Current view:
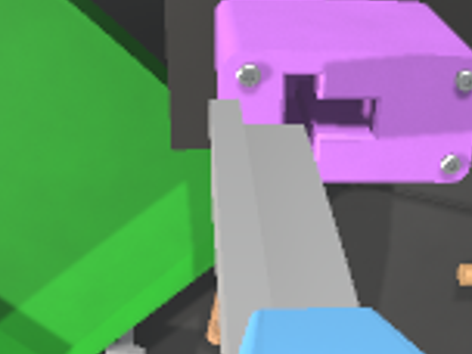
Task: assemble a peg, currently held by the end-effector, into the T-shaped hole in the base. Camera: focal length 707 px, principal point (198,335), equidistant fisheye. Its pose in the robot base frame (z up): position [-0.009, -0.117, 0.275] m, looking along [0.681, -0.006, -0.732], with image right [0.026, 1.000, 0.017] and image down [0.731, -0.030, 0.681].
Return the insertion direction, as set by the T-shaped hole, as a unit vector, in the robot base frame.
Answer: [0.00, 0.00, -1.00]
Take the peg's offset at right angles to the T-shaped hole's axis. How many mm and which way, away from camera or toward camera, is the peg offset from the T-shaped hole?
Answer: 6.2 mm toward the camera.
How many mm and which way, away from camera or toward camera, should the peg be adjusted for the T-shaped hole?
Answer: 6.2 mm away from the camera.
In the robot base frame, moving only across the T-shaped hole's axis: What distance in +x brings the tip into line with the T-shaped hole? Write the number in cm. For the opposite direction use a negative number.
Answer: 0.09
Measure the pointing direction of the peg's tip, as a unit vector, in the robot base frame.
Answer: [0.00, 0.00, -1.00]
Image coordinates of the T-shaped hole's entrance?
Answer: (330,118)
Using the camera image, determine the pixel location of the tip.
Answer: (256,140)
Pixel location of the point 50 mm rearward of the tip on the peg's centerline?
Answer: (284,293)
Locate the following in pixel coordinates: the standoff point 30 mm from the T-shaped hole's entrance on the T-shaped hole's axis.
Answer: (357,186)
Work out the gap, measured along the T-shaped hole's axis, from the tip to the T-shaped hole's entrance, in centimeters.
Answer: 1.24 cm
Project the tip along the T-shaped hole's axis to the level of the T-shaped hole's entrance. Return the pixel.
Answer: (252,115)
